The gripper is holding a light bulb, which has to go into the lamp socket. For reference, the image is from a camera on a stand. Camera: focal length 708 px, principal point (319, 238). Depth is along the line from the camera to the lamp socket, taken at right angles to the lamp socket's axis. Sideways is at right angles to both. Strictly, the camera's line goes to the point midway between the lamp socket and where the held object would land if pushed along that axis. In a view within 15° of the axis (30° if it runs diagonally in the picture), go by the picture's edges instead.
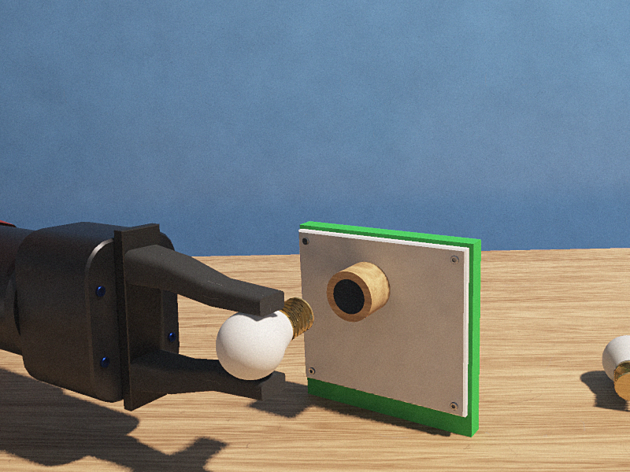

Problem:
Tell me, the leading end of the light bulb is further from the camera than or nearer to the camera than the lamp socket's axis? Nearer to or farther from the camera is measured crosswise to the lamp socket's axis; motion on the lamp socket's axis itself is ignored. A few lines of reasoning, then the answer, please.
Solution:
Leading end at (300, 313), lamp socket at (348, 296)
Gap along the axis ≈ 36.4 mm
Pushed straight in, it lands at (341, 291)
Its miss has a component of 3.4 px further from the camera
Scale that way ≈ 1.59 px/mm
Offset = 3.4 / 1.59 = 2.1 mm
So: further

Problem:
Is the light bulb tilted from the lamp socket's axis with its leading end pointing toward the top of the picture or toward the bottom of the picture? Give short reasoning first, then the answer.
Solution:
Leading end at (300, 313)
50 mm back along its center line: (228, 358)
If it were straight, that would be at (229, 350)
The difference has a component of 6.9 px toward the bottom of the picture
At about 2.45 px/mm, that's 6.9 / 2.45 = 2.8 mm
Its rear end leans asin(2.8 / 50) = 3° that way, so its leading end points toward the top of the picture
So: up

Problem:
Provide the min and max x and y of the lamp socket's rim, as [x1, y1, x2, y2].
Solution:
[333, 279, 364, 314]

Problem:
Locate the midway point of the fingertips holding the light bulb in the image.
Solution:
(273, 345)

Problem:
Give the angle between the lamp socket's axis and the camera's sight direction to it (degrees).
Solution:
37

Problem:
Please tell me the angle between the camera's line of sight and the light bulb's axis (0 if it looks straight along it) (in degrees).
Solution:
44

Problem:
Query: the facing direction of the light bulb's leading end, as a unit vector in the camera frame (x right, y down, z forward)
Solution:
[0.57, -0.29, 0.77]
